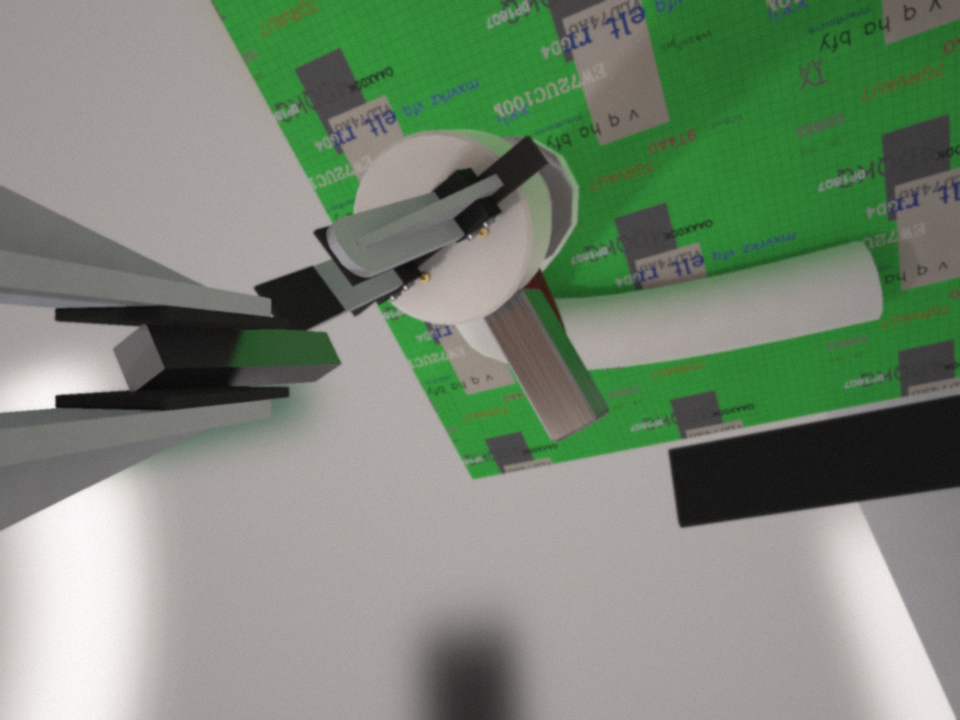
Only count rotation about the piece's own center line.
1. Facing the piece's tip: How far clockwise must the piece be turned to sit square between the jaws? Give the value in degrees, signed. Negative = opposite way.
-29
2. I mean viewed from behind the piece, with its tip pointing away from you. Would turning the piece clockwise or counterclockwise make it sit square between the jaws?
Clockwise
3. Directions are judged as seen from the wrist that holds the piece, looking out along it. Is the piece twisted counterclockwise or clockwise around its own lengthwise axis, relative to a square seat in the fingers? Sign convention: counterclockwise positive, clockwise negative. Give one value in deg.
+29
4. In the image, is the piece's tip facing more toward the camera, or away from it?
Away
